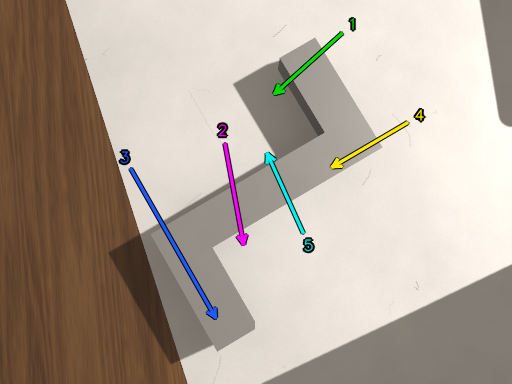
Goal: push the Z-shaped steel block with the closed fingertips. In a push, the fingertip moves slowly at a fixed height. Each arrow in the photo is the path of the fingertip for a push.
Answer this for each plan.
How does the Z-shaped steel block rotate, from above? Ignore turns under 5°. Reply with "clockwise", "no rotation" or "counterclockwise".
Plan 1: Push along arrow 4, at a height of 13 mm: no rotation
